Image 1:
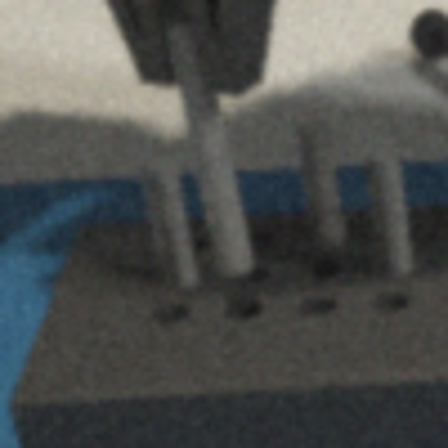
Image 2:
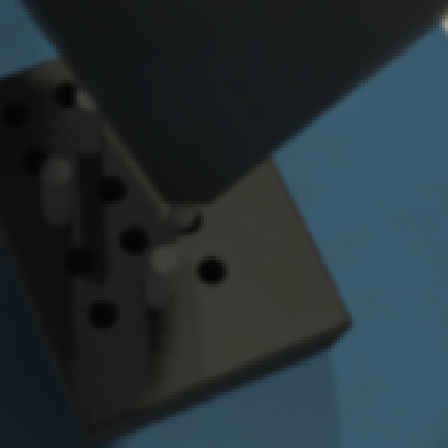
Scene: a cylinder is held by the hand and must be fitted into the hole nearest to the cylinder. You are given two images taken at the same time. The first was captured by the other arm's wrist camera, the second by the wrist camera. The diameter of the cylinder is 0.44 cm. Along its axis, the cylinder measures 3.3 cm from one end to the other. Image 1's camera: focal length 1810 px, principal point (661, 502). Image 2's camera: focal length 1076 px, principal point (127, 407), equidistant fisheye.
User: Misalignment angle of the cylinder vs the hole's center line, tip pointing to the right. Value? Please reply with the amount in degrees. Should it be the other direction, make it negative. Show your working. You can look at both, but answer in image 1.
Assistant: Tip at (235, 266)
30 mm back along its center line: (187, 42)
If it were straight, that would be at (194, 43)
The difference has a component of 7.0 px to the left
At about 8.58 px/mm, that's 7.0 / 8.58 = 0.8 mm
Its top leans asin(0.8 / 30) = 2° that way, so its tip points to the right
Answer: 2
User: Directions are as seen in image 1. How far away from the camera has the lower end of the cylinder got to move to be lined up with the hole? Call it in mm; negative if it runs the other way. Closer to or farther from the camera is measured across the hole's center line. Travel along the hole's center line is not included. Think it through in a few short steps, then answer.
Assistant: Image 1: tip at (235, 266), hole at (243, 310)
Image 2: tip at (180, 215), hole at (187, 219)
Let g be the gap along the axis, d the offset away from image 1's camera, and s the offset to the right in image 1
s ≈ -0.1 mm
In image 1 it looks 5.7 mm out along the axis: 0.88 g + 0.48 d = 5.7
In image 2 it looks 0.4 mm out along the axis: 0.36 g - 0.73 d + 0.58 s = 0.4
Solving: g = 5.4 mm, d = 2.0 mm
Answer: -2.0
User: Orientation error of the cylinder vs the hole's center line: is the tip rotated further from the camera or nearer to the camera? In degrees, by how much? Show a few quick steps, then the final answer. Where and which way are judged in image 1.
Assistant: If it were straight, the cylinder would be seen about 63° from end-on
It's seen about 64° from end-on
Its top leans 64 - 63 = 1° further from the camera, so its tip points nearer to the camera
Answer: nearer, 1°
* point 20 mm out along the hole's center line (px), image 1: (218, 168)
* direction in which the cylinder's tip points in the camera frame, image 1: [0.06, 0.82, 0.57]
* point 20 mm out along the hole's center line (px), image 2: (201, 172)
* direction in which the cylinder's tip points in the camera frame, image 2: [-0.05, 0.15, 0.99]
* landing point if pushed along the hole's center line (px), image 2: (177, 226)
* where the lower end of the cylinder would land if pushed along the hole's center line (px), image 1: (242, 302)
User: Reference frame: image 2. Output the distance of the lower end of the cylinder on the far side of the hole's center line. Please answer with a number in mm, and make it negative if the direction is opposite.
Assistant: -1.6
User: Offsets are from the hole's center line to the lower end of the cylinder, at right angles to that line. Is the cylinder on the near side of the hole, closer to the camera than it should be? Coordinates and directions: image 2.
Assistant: Yes
